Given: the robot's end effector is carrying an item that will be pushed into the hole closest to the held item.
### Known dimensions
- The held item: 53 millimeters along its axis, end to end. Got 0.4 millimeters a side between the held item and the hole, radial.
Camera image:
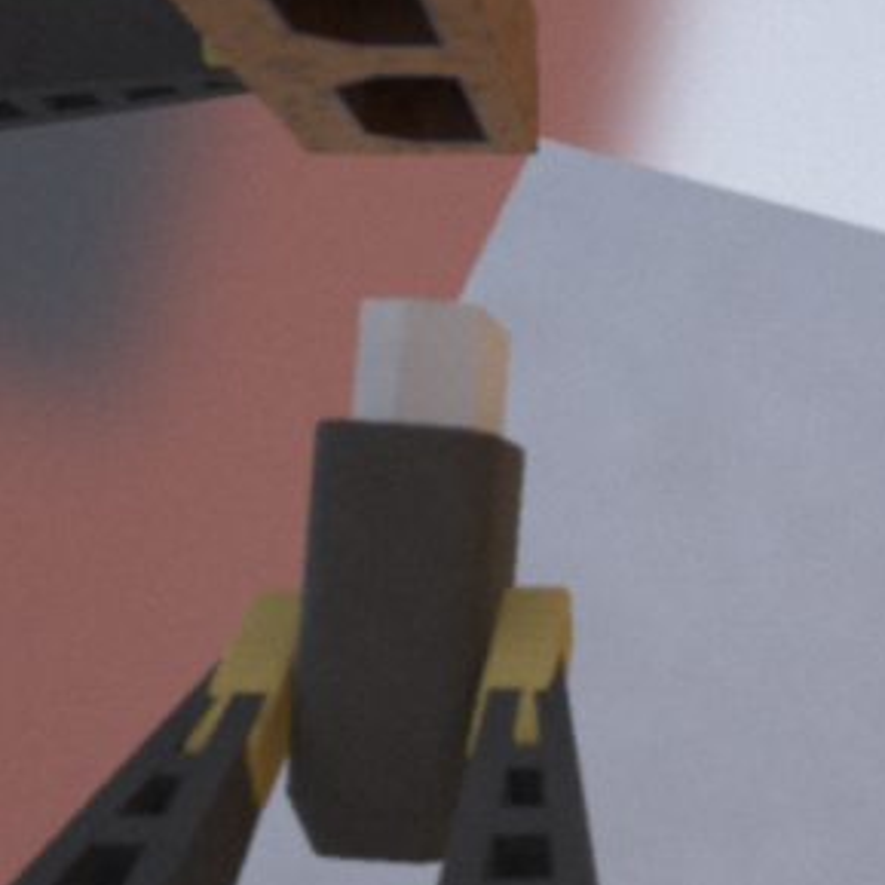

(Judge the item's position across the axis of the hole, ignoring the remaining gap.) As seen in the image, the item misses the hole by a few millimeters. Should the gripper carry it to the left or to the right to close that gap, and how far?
To the left, 2 mm
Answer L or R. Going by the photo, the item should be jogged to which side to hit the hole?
L
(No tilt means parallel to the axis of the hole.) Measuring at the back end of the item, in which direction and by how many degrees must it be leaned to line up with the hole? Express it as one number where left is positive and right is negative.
-5°
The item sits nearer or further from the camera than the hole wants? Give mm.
Nearer, 4 mm.
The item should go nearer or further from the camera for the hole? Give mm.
Further, 4 mm.
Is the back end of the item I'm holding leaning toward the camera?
No.
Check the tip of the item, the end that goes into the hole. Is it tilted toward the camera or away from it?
Toward the camera
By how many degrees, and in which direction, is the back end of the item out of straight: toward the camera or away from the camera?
4°, away from the camera
